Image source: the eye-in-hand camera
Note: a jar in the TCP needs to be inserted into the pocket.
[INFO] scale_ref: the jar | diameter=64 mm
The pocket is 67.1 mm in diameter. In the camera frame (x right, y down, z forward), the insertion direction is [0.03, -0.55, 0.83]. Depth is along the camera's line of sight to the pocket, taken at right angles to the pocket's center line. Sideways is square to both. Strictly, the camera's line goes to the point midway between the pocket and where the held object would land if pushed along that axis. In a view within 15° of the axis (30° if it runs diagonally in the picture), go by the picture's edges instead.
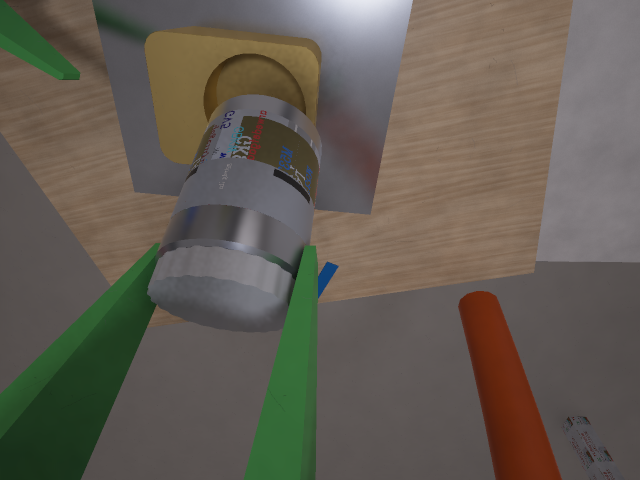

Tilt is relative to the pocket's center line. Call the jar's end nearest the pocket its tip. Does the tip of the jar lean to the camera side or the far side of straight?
It leans to the camera side, by 22°.
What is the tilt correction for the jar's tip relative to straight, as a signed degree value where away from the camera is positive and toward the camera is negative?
+22°
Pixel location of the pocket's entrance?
(255, 110)
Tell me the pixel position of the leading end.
(266, 142)
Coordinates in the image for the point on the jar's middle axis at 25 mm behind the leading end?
(257, 174)
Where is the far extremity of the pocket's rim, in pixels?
(231, 150)
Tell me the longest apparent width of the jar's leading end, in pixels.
109
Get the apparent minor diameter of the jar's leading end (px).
78
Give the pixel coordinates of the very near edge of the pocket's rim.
(281, 64)
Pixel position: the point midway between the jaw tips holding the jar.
(237, 252)
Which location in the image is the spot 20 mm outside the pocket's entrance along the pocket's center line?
(248, 118)
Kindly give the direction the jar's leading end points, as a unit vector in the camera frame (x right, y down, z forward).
[0.09, -0.84, 0.53]
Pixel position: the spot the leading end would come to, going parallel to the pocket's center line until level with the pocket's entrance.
(275, 122)
